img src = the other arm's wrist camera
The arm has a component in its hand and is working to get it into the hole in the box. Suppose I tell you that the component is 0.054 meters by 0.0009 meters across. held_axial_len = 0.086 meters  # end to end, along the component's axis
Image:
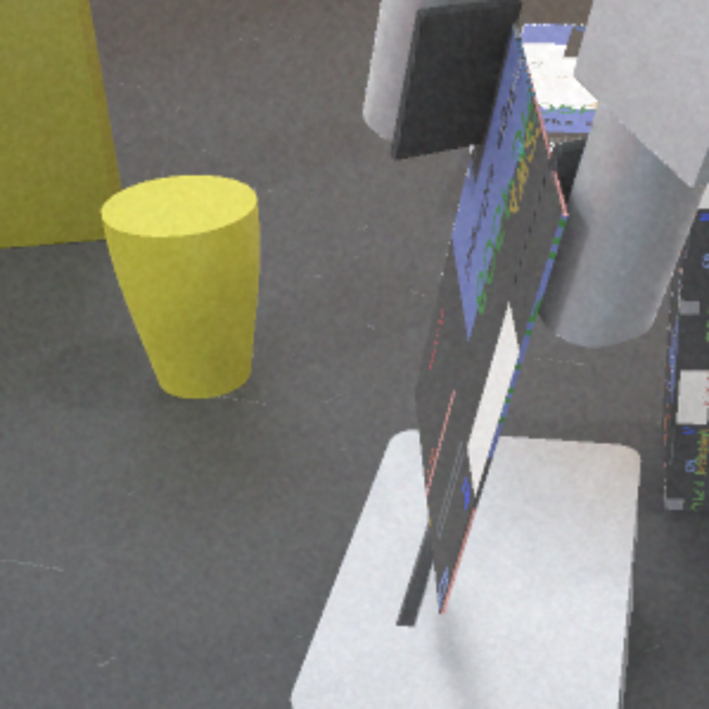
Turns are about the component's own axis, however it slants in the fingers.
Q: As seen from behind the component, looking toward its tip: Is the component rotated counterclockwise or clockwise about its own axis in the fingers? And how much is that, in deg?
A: 26 degrees clockwise
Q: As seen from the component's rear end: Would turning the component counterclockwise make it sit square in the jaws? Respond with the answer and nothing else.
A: yes
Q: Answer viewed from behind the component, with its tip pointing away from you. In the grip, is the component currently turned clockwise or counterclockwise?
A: clockwise
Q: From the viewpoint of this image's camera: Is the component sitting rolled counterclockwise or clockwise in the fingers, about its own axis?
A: clockwise
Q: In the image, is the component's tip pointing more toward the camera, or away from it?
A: away
